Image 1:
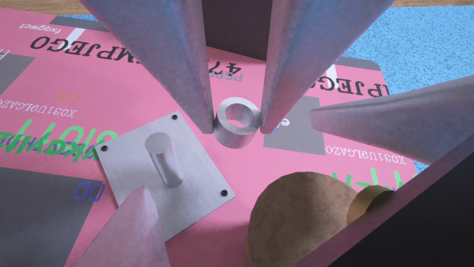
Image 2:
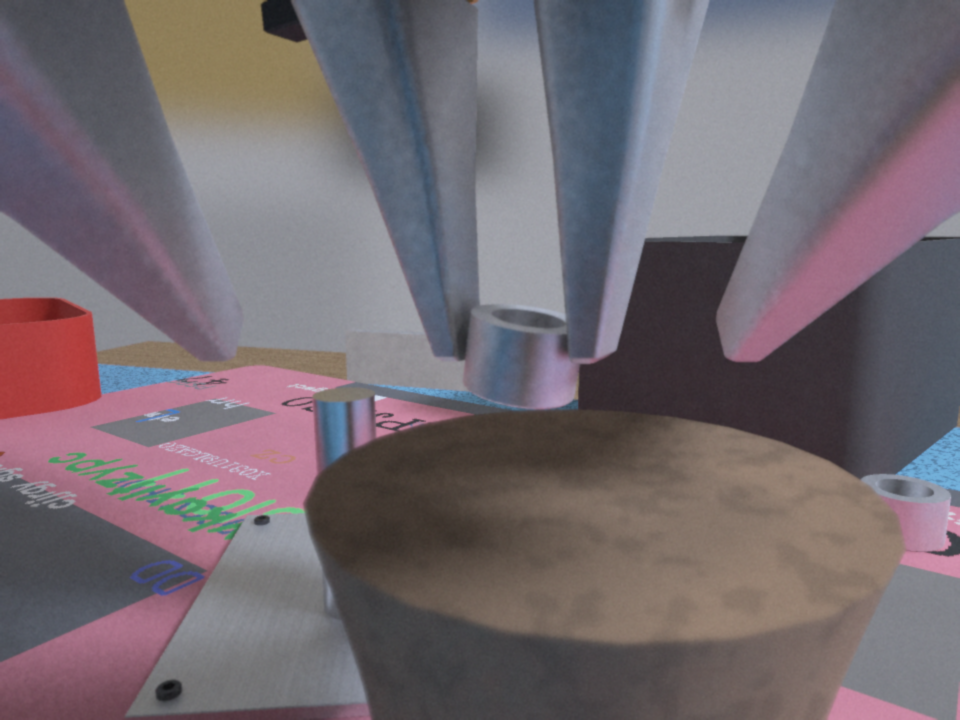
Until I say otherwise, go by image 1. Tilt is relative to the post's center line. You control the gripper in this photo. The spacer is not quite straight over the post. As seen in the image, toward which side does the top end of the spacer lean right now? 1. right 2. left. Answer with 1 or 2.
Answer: 1

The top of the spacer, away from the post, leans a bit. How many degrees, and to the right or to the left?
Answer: 9° to the right

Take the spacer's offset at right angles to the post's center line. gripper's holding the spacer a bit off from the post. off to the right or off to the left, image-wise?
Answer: to the right

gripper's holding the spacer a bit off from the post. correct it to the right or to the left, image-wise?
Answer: to the left

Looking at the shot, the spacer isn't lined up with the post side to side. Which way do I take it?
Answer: Left

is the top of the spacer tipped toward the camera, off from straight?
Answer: yes
